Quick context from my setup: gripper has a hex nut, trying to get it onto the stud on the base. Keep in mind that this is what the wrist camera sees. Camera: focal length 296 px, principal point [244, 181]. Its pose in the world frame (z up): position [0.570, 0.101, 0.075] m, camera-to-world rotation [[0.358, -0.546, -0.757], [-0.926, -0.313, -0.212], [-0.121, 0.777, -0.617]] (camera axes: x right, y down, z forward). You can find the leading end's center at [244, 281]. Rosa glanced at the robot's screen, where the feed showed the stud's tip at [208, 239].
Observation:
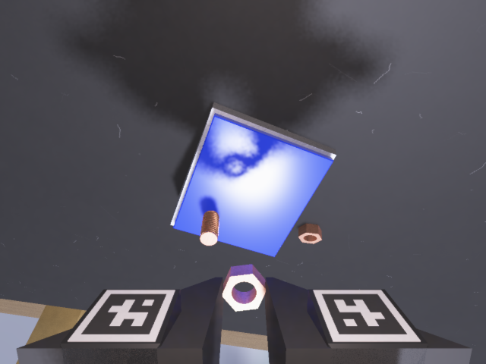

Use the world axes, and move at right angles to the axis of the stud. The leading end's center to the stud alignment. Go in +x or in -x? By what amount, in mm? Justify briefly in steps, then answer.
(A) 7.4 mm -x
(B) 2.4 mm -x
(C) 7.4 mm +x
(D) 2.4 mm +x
Move right ≈ -14.2 mm, along [0.29, -0.95, -0.12]
Move away from the camera ≈ 3.8 mm, along [-0.87, -0.32, 0.37]
x: -14.2 × 0.29 + 3.8 × -0.87 = -7.4 mm
Final answer: A
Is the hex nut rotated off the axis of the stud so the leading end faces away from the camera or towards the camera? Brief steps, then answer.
If it were straight, the hex nut would be seen about 49° from end-on
It's seen about 31° from end-on
Its back end leans 49 - 31 = 18° towards the camera, so its leading end points away from the camera
Final answer: Away
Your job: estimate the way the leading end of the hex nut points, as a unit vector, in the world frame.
[-0.62, -0.14, -0.77]
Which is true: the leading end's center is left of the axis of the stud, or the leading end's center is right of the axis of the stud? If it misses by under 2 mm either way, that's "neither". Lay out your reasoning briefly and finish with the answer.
Leading end at [244, 281], stud at [208, 239]
Gap along the axis ≈ 25.8 mm
Pushed straight on, it lands at [242, 233]
Its miss has a component of 33.3 px right
Scale that way ≈ 2.34 px/mm
Offset = 33.3 / 2.34 = 14.2 mm
Final answer: Right
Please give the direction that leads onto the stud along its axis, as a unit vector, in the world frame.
[-0.39, 0.00, -0.92]
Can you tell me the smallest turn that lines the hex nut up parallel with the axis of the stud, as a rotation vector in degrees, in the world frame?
[7, -16, -3]
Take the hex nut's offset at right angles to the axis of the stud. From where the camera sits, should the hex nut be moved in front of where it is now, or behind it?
behind
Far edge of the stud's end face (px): [208, 245]
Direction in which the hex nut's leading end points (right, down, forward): [0.00, -0.22, 0.98]
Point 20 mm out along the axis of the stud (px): [204, 275]
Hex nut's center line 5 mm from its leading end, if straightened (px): [244, 293]
